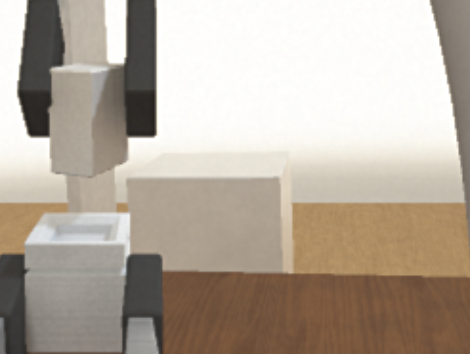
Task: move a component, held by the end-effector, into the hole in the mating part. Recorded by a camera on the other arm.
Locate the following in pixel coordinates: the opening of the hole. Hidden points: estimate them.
[81, 227]
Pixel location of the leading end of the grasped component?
[91, 167]
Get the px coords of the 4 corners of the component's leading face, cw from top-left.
[53, 173], [90, 158], [126, 162], [91, 177]
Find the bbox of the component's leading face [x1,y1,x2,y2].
[53, 158, 126, 177]
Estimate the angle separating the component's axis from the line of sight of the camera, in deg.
77°
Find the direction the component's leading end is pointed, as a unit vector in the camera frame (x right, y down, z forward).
[0.00, 0.98, 0.18]
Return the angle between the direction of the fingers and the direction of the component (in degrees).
43°
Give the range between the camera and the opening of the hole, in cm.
17.4 cm
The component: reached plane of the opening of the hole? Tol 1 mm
no
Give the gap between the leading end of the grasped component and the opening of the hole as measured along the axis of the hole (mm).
10 mm
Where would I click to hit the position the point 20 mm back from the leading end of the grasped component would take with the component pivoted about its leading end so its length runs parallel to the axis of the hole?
[90, 84]
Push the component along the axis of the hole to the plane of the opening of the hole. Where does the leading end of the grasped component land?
[91, 208]
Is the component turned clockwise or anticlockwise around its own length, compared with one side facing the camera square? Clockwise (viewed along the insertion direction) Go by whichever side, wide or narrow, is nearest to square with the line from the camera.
clockwise
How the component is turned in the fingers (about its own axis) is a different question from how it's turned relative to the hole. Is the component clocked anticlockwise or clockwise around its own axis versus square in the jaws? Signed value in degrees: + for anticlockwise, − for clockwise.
-24
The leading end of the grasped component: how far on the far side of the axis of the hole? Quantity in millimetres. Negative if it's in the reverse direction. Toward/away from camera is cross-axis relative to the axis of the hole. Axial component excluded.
19
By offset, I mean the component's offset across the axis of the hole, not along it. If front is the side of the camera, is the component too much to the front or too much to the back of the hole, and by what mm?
Too much to the back, 19 mm.
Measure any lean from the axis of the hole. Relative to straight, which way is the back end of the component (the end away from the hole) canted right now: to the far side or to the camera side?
Camera side
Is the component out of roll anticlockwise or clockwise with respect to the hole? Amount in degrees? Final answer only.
clockwise, 24°
